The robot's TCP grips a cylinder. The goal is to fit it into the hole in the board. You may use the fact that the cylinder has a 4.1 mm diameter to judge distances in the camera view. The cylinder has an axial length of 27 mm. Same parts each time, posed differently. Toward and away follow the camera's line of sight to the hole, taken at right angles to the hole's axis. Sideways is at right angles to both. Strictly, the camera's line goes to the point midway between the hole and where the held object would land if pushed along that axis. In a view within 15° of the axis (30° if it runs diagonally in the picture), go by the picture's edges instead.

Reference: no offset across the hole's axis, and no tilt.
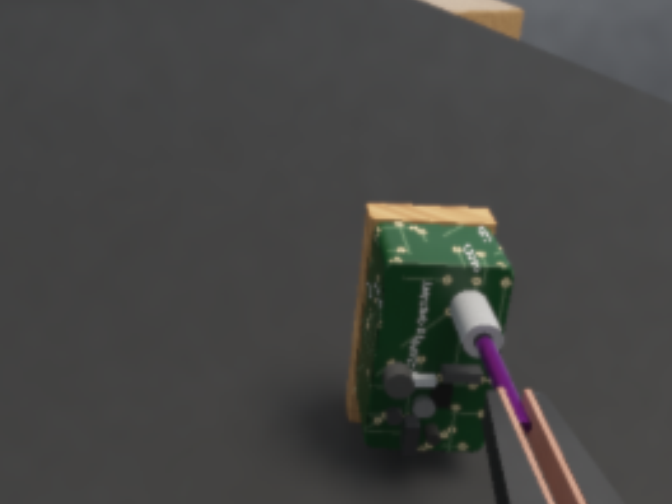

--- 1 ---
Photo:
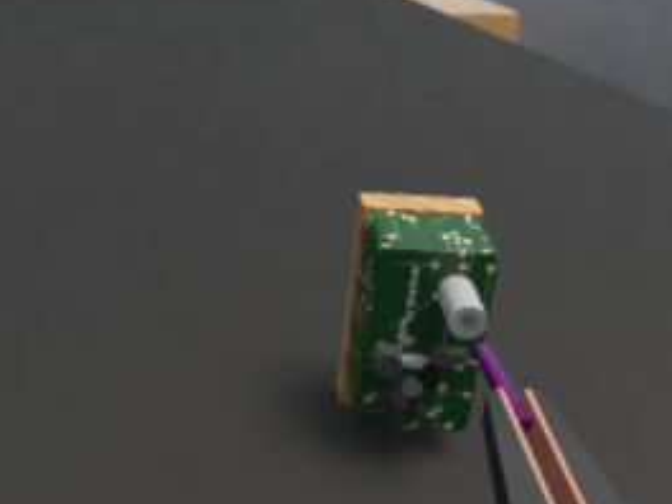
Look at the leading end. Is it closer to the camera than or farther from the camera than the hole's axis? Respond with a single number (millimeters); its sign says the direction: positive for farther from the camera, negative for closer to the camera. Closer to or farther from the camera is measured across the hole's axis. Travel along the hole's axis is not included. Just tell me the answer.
0.0
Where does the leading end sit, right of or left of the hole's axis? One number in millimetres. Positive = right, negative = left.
0.0

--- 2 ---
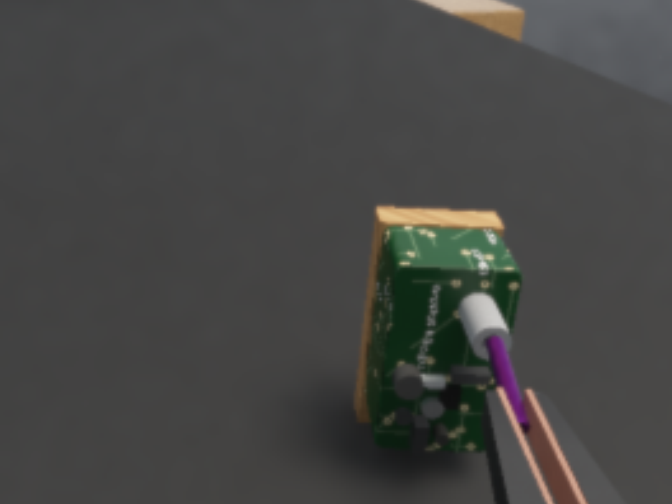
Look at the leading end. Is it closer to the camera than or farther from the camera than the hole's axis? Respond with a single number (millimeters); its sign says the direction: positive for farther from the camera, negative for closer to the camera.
-2.9

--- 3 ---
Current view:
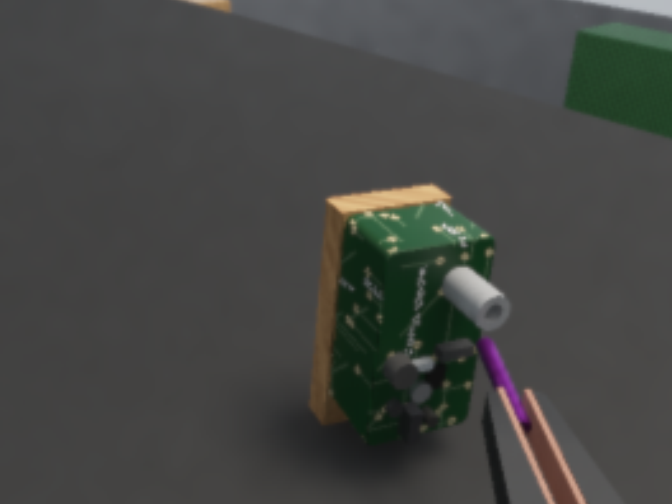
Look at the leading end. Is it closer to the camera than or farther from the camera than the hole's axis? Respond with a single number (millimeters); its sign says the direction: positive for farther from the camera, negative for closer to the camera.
-0.2
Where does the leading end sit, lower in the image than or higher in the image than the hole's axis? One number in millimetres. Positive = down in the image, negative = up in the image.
6.5

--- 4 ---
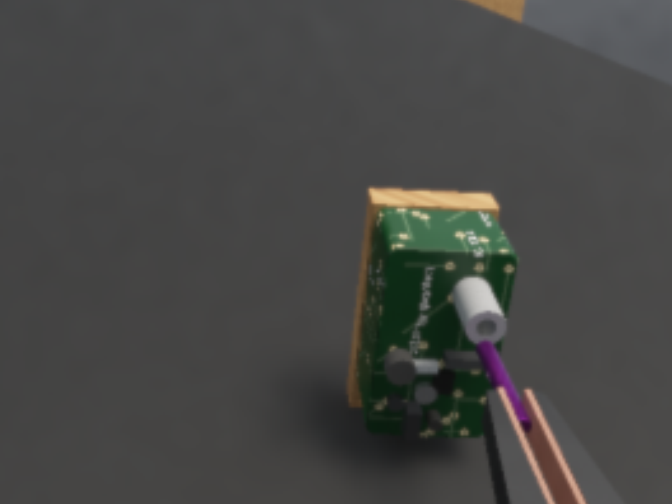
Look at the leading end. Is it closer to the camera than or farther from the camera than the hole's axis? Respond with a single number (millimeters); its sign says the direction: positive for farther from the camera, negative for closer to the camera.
3.9
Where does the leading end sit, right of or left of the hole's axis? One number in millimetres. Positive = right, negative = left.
-2.0

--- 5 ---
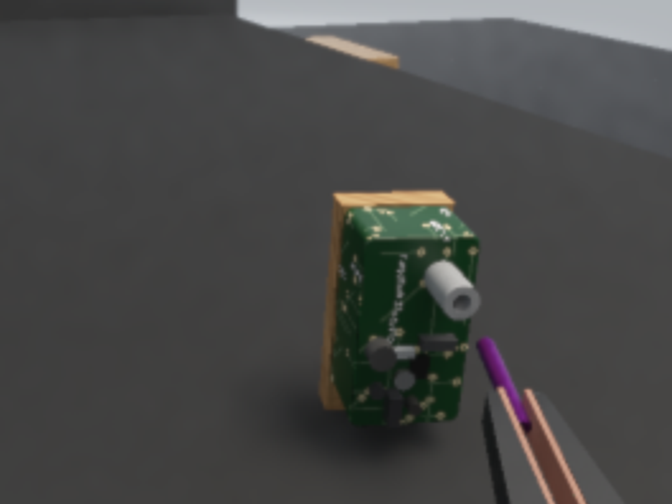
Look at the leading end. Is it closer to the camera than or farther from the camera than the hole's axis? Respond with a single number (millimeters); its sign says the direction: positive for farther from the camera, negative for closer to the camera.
0.2
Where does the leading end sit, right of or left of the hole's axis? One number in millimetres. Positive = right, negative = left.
-1.8

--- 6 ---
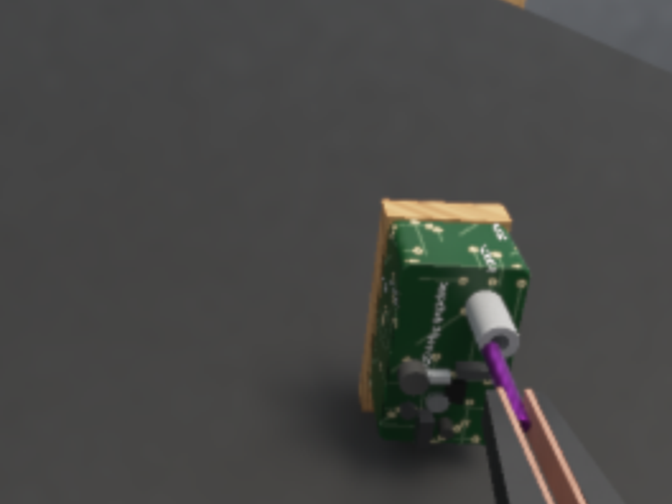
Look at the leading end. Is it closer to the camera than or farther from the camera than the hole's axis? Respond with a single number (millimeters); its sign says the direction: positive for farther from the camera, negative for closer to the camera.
-1.5
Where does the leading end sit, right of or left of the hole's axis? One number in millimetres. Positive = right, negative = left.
-2.3

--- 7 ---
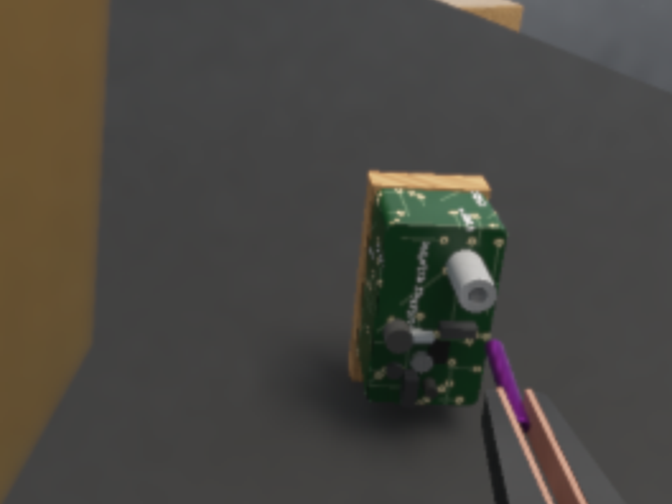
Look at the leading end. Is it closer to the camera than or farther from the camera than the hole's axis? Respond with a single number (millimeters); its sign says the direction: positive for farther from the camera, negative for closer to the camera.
2.9
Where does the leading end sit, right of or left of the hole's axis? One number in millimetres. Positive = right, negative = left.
-1.6
